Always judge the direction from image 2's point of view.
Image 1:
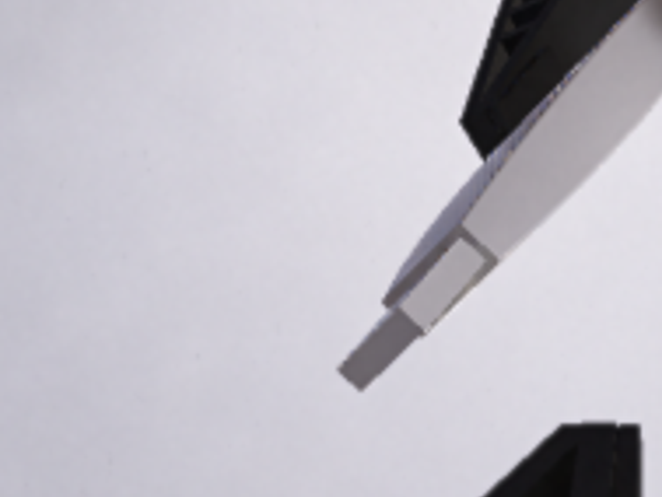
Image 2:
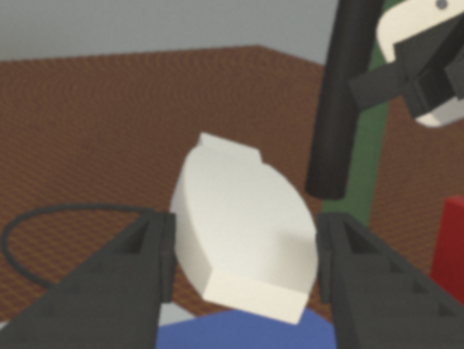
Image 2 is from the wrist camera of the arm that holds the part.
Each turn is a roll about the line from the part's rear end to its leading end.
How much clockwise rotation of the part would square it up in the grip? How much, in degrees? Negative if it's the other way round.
-19

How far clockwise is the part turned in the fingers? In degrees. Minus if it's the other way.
19

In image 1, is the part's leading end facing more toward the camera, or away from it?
toward
